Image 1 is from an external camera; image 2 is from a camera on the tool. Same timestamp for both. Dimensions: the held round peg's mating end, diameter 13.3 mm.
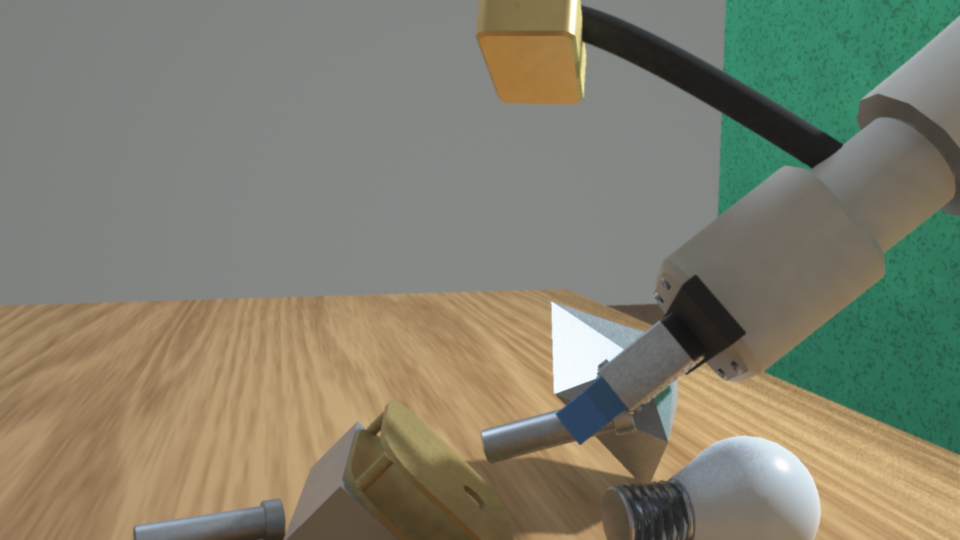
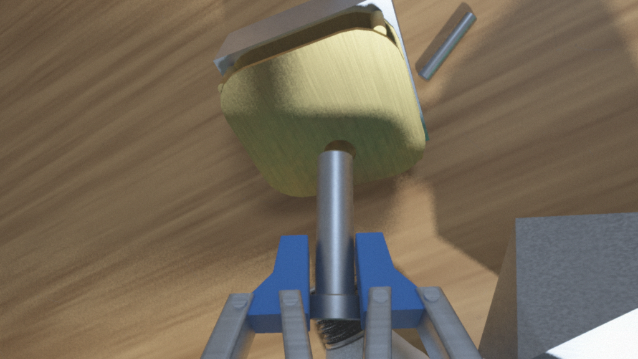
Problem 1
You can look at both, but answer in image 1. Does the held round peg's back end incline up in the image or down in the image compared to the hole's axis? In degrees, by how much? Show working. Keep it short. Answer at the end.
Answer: Tip at (485,447)
30 mm back along its center line: (559,427)
If it were straight, that would be at (539,393)
The difference has a component of 38.2 px down in the image
At about 2.62 px/mm, that's 38.2 / 2.62 = 14.6 mm
Its back end leans asin(14.6 / 30) = 29° that way, so its tip points up in the image
Answer: 29° down
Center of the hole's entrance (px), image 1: (476,498)
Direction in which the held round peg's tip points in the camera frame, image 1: [-0.95, 0.28, 0.12]
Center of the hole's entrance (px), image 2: (339,152)
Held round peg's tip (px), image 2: (334,156)
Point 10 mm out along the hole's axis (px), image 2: (339,168)
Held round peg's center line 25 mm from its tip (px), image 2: (334,221)
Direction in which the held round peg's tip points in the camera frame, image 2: [0.01, -0.94, 0.33]
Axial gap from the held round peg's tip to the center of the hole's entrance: 16.7 mm
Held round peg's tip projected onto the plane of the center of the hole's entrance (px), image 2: (336,130)
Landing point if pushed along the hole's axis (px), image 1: (455,477)
